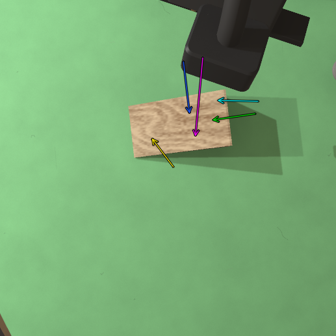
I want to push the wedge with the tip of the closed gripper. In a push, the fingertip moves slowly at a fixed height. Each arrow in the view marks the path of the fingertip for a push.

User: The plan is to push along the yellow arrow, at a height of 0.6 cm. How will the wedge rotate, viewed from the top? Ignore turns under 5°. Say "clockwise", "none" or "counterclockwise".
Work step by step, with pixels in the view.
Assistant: The push goes from (173, 166) to (152, 139).
In the view, it goes mostly up.
The center of mass is at (192, 123).
The push's line passes left of the center of mass.
Pushing up, left of the center of mass, turns it clockwise.
Answer: clockwise
